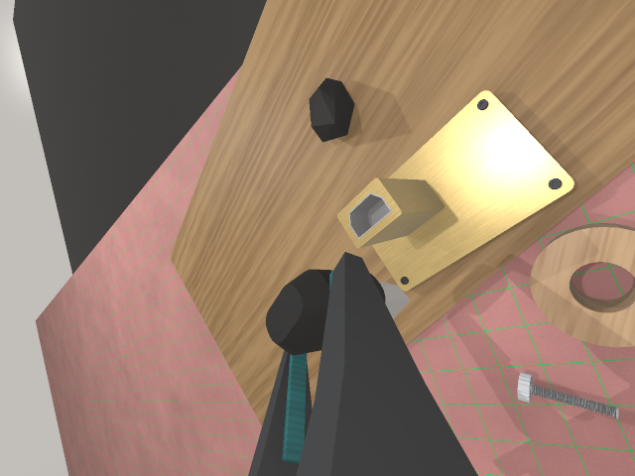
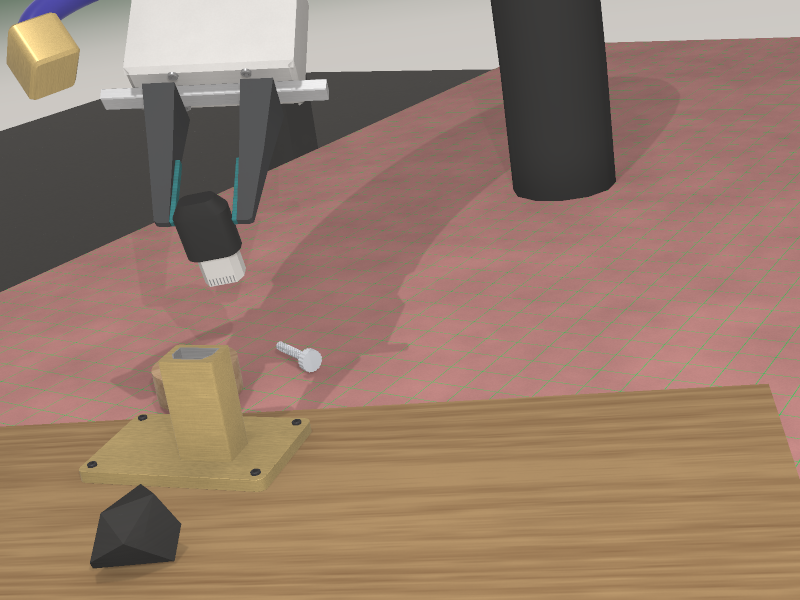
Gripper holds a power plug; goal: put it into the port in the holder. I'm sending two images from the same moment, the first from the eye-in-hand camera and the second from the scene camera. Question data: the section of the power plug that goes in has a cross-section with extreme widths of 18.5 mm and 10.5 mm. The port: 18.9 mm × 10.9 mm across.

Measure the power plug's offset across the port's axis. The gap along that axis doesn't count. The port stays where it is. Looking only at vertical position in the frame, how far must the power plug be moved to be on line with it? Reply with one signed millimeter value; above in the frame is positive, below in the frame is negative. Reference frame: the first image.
+34.8 mm

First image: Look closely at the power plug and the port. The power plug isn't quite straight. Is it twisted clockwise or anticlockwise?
anticlockwise

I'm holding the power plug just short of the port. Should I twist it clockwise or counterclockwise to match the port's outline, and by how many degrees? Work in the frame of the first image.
Clockwise, 15 degrees.

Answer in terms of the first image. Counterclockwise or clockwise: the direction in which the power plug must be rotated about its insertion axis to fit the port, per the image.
clockwise

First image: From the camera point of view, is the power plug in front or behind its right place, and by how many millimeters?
In front, 7.8 mm

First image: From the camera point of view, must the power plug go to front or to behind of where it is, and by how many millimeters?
To behind, 7.8 mm

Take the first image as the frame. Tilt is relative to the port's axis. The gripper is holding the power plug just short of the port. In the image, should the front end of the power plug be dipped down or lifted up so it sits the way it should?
up

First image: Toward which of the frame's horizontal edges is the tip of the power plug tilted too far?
Toward the bottom edge

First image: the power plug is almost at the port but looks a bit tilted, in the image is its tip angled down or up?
its tip is angled down.

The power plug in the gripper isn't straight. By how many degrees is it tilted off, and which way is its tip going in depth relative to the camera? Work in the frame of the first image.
3°, tip toward the camera

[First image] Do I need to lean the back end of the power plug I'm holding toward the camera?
Yes.
